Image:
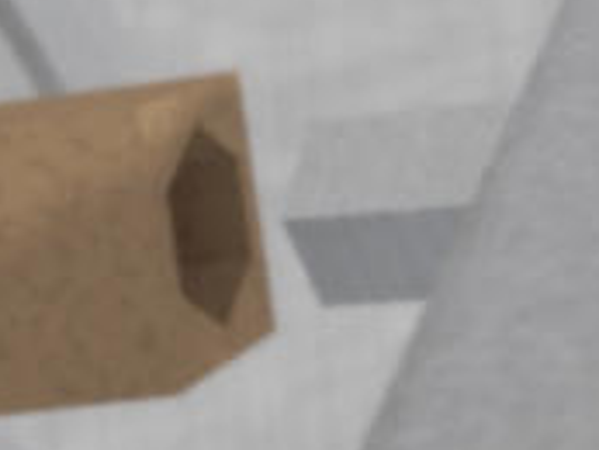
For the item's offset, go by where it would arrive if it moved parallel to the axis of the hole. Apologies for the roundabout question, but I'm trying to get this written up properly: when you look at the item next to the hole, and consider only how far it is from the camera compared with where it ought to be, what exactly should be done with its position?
Move it farther from the camera
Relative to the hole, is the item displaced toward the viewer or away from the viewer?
Toward the viewer
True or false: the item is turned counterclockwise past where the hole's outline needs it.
True
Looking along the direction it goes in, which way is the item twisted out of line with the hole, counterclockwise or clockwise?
It's twisted 23° counterclockwise out of line.
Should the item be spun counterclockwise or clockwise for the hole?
Clockwise
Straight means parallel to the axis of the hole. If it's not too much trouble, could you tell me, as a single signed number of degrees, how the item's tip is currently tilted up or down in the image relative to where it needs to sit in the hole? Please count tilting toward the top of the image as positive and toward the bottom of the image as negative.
+2°
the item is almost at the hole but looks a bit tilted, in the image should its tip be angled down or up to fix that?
its tip should be angled down.
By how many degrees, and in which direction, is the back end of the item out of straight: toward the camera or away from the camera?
17°, toward the camera
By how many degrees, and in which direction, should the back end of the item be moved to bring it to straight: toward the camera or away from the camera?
17°, away from the camera
